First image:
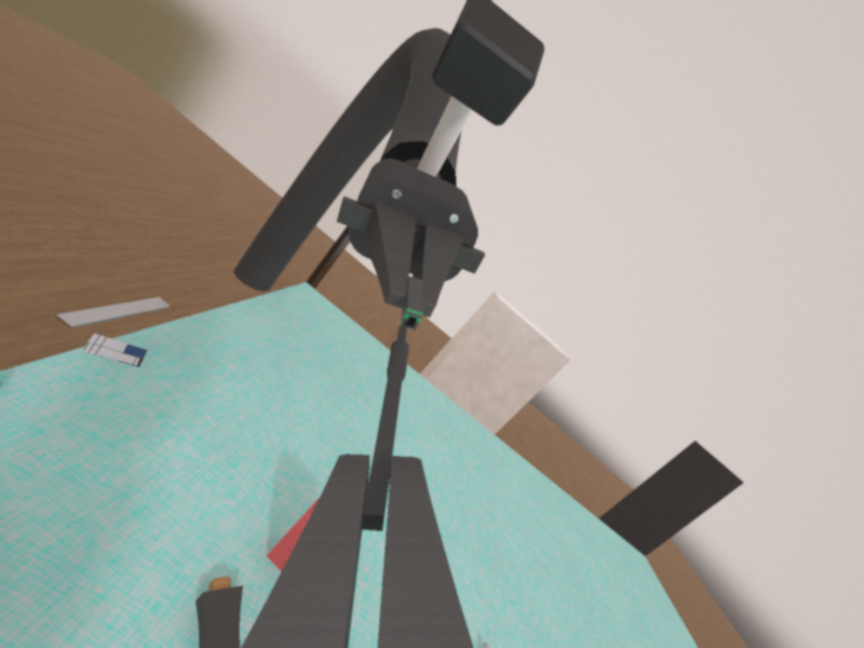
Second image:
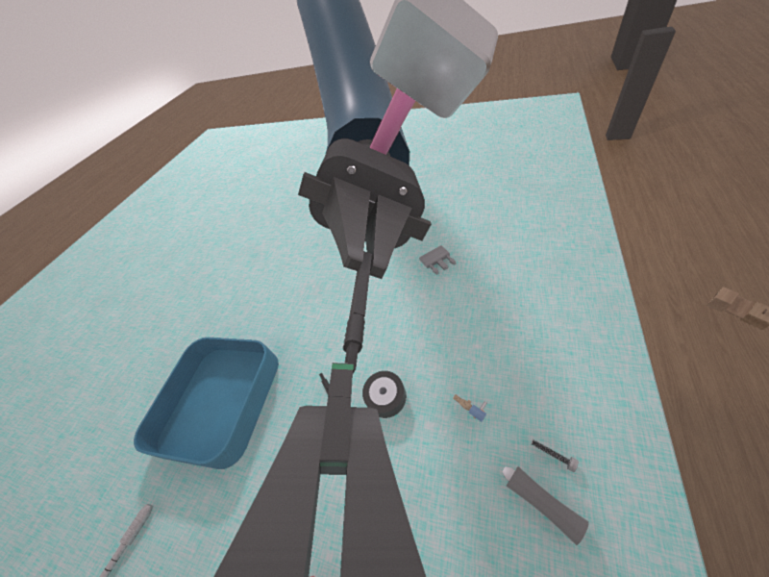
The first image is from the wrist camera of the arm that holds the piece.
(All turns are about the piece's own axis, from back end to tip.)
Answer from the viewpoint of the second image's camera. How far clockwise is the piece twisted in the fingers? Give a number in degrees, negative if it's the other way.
0.0
